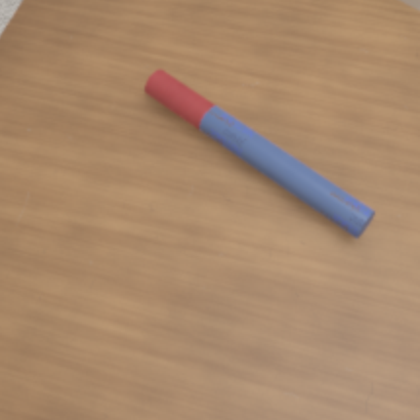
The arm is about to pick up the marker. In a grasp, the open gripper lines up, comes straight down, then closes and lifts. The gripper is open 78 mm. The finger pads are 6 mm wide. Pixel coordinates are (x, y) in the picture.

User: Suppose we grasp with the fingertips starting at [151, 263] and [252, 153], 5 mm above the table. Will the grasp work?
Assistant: No.
